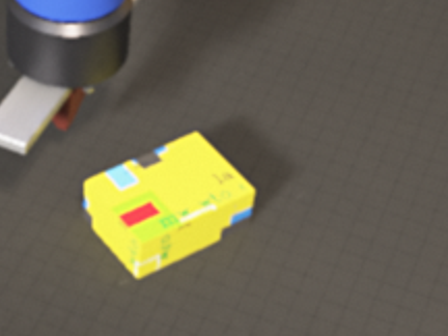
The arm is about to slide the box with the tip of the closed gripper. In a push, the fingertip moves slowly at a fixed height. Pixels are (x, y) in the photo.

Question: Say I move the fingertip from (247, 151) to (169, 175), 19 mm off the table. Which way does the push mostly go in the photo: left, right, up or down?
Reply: left

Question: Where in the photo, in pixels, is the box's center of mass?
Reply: (167, 203)

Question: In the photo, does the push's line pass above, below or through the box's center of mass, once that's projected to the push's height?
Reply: Above it

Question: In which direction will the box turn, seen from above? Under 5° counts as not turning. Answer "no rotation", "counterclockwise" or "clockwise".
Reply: counterclockwise
